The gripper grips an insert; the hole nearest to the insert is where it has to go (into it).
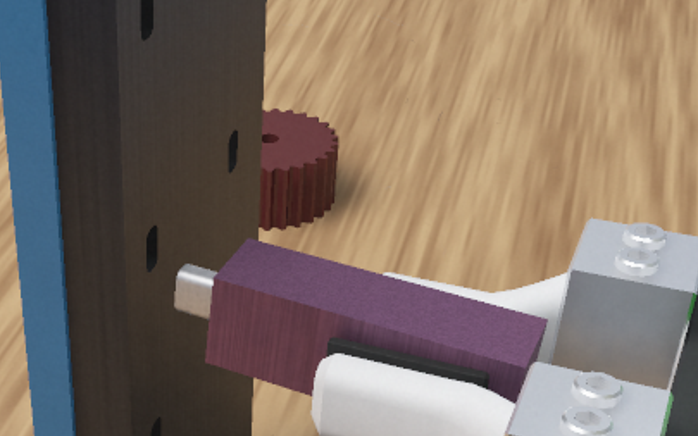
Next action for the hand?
Tilt the insert's tail end 4° up in the image, pivoting on its leading end. Turn it 3° counterclockwise, as seen from its tail end. Shift the insert 5 mm up in the image and 2 mm away from the camera. Then push it straight in.
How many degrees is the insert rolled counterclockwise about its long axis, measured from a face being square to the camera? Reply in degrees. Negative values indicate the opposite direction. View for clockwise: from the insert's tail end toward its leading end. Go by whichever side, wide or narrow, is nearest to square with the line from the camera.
34
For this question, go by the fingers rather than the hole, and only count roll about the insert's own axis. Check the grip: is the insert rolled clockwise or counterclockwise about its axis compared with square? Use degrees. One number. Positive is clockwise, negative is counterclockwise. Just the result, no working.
0
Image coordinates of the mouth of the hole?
x=152, y=248
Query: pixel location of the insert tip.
x=180, y=286
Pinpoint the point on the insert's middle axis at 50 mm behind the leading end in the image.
x=497, y=380
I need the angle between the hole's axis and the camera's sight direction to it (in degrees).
69°
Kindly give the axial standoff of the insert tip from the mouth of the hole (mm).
7 mm
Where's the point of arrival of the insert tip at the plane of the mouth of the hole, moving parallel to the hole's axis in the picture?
x=140, y=277
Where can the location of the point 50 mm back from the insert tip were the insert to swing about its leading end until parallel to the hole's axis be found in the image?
x=503, y=358
